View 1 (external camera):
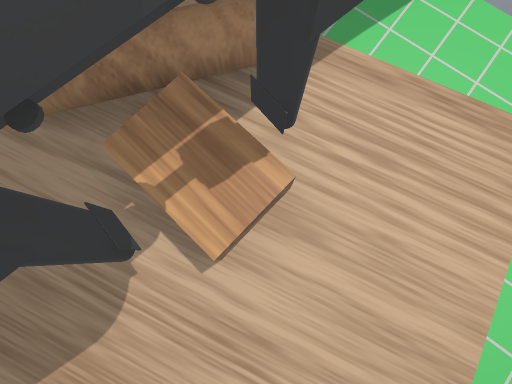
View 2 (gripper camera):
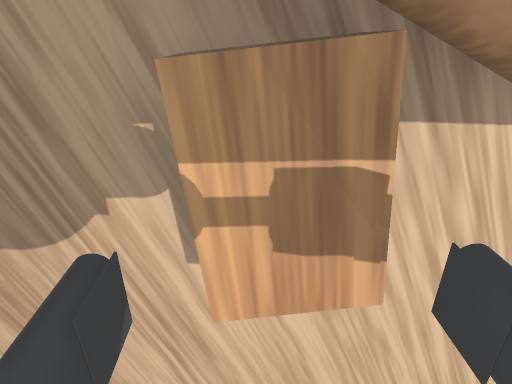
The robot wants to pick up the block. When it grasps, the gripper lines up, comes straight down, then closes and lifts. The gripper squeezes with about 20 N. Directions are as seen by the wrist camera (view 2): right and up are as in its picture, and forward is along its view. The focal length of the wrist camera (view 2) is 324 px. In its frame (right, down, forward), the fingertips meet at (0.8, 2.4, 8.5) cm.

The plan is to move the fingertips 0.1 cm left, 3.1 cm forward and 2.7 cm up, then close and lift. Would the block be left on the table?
No

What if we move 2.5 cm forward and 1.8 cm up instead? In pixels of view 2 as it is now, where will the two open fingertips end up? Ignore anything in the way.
(154, 213) and (398, 208)
